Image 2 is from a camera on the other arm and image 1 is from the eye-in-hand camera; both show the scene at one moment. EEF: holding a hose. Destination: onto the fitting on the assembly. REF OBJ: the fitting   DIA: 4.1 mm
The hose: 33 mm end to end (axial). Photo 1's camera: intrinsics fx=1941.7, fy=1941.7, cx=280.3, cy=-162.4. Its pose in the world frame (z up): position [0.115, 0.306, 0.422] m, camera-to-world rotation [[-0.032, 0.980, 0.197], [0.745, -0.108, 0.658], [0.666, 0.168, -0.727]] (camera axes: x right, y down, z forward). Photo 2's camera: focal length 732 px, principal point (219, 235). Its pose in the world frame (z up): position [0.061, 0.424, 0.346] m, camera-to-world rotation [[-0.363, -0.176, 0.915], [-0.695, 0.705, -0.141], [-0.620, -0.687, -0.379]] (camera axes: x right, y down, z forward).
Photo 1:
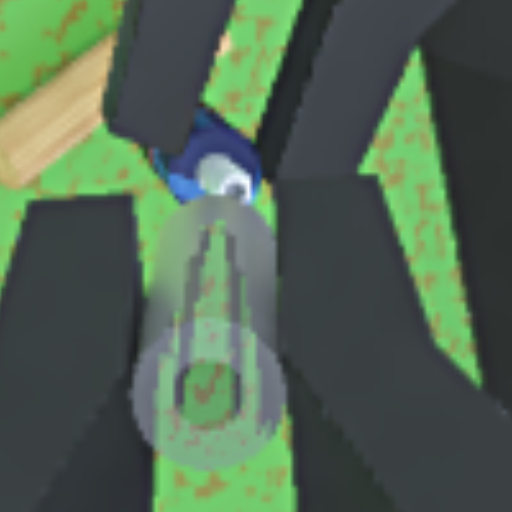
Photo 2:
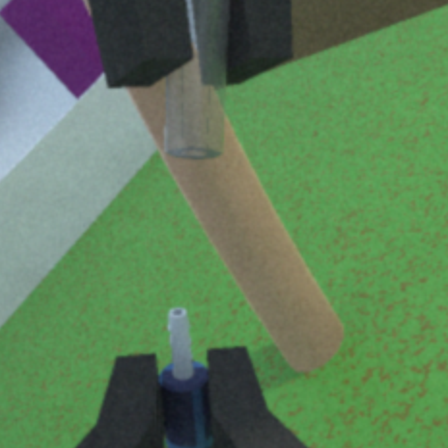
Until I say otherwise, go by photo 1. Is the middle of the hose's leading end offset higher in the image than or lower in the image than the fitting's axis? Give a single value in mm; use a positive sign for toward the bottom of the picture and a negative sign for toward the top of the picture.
0
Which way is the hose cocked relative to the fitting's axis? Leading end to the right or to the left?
right
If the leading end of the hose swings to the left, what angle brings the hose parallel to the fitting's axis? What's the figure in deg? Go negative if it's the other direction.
8
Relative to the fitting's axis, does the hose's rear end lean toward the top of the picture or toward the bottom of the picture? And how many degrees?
6° down
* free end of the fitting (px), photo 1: (235, 192)
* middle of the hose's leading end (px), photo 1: (216, 253)
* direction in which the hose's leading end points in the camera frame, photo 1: [-0.02, -0.06, 1.00]
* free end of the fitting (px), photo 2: (177, 312)
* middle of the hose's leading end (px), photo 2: (194, 153)
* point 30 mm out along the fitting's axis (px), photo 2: (162, 160)
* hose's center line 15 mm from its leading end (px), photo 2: (196, 62)
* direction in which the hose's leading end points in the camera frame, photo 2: [-0.04, 0.95, 0.32]
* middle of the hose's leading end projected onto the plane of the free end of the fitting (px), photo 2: (205, 303)
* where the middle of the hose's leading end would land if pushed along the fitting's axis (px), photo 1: (175, 198)
